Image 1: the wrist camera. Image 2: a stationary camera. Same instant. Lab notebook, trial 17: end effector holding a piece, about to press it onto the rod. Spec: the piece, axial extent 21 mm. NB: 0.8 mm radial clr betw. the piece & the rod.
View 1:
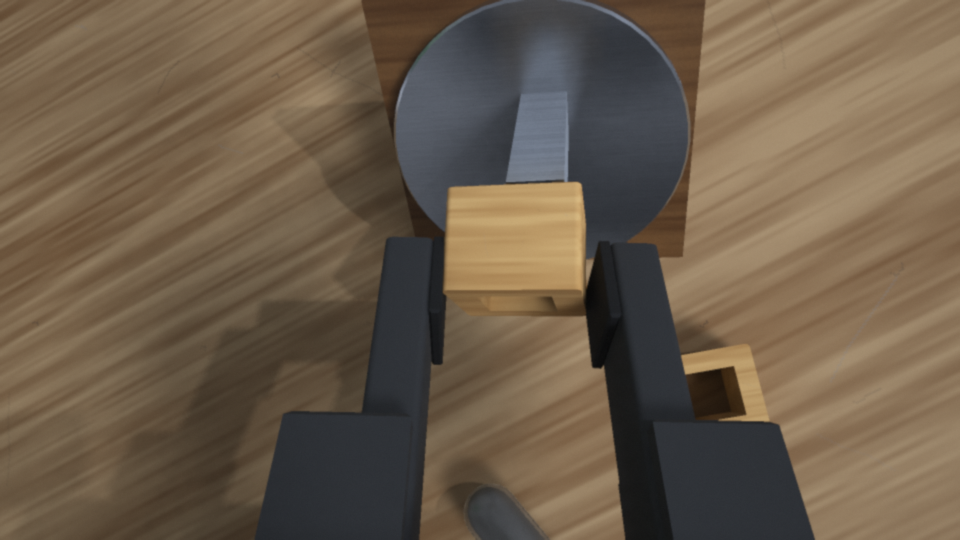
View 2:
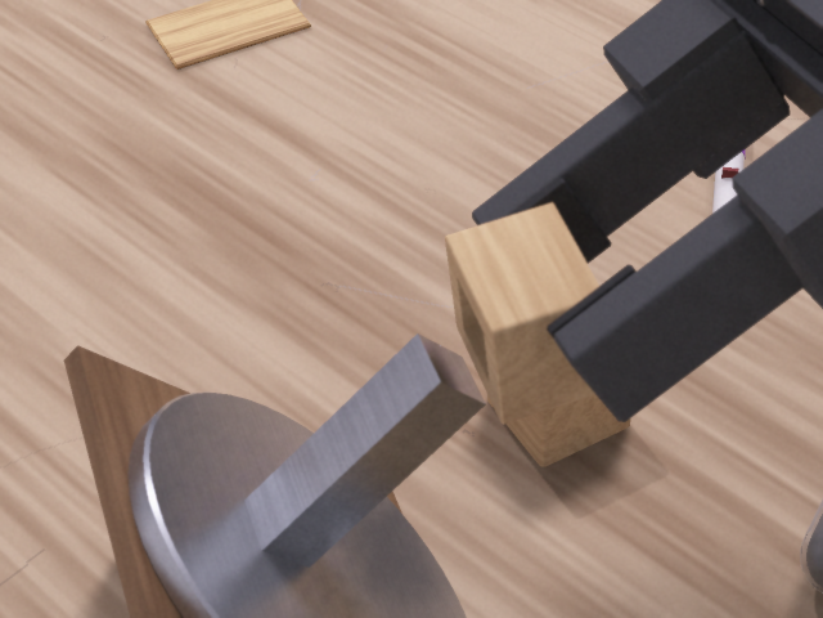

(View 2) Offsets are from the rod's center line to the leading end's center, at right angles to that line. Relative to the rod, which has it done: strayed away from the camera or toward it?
toward
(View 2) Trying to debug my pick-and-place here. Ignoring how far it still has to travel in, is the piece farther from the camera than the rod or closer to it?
Closer
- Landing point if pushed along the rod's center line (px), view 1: (524, 183)
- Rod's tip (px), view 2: (451, 368)
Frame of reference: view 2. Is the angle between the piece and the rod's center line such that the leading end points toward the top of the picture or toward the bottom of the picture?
Up
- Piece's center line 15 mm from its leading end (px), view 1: (519, 274)
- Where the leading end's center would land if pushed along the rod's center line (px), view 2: (435, 367)
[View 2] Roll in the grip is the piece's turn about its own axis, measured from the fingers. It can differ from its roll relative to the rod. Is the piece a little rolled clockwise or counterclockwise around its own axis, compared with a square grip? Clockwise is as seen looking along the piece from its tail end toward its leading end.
Counterclockwise
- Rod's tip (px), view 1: (536, 205)
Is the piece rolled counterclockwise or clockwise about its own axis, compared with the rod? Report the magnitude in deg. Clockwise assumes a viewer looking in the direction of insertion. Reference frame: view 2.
1.1 deg counterclockwise
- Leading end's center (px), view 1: (521, 207)
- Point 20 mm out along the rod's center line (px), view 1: (532, 256)
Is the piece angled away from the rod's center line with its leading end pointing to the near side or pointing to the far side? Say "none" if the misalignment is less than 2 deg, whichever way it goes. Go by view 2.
Near side
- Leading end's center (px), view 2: (473, 330)
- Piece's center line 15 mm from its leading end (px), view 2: (548, 306)
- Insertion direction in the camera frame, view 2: [-0.68, 0.66, 0.33]
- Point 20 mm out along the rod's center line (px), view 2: (525, 299)
